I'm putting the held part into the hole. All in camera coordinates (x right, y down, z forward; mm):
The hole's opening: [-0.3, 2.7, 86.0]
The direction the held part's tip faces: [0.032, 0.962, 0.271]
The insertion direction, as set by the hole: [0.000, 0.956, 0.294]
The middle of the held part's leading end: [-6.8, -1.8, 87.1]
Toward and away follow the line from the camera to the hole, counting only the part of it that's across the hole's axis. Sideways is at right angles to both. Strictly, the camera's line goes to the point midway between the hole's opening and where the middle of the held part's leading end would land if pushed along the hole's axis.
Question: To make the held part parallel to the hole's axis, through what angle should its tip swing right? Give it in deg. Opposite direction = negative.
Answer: -2

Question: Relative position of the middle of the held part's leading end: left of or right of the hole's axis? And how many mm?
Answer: Left, 6.4 mm

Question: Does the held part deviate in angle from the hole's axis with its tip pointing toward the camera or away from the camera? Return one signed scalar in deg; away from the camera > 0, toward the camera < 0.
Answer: -1
